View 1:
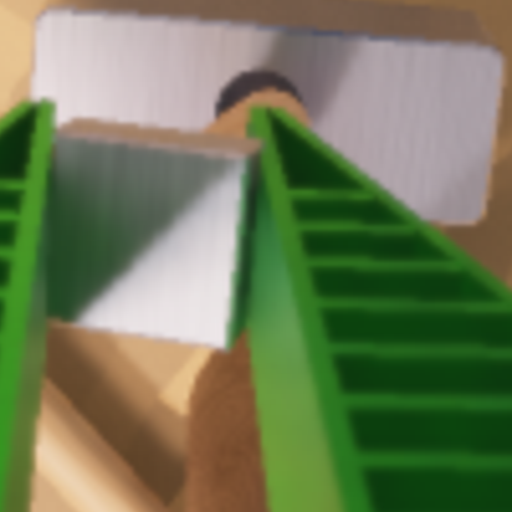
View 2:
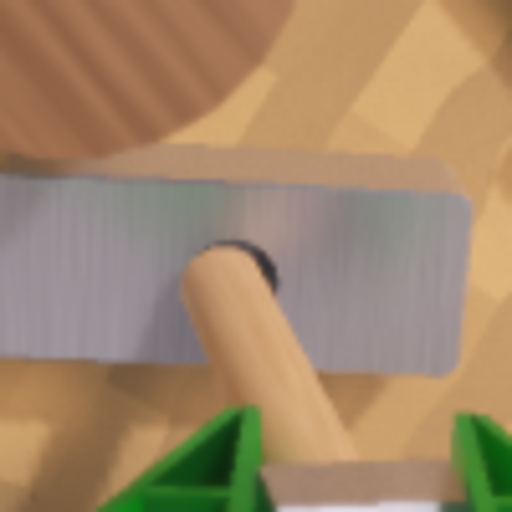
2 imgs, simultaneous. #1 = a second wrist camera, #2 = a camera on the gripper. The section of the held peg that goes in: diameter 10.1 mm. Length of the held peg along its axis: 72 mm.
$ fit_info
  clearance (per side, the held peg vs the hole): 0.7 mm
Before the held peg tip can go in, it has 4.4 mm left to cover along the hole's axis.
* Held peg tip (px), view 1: (271, 129)
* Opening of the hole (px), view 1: (259, 112)
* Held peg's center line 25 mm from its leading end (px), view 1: (235, 160)
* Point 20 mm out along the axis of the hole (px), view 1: (261, 156)
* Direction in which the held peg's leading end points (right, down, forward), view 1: [0.24, -0.20, 0.95]
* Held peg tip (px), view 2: (220, 285)
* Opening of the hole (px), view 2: (232, 283)
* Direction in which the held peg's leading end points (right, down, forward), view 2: [-0.24, -0.52, 0.82]
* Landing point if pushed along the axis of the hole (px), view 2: (220, 275)
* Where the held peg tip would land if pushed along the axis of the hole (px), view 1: (270, 120)
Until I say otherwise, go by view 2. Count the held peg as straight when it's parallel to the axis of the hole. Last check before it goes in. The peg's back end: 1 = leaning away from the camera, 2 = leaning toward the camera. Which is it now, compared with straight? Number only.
1
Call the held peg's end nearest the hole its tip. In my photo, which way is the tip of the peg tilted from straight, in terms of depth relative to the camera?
Toward the camera
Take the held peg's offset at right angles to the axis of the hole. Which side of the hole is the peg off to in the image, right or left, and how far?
Left, 1.5 mm
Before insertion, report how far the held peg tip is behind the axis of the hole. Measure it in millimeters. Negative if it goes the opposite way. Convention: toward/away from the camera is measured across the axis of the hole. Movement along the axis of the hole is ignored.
-1.0
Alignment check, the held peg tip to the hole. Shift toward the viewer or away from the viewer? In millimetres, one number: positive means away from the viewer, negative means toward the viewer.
1.0
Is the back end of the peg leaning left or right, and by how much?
Right, 10°
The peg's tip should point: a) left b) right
b
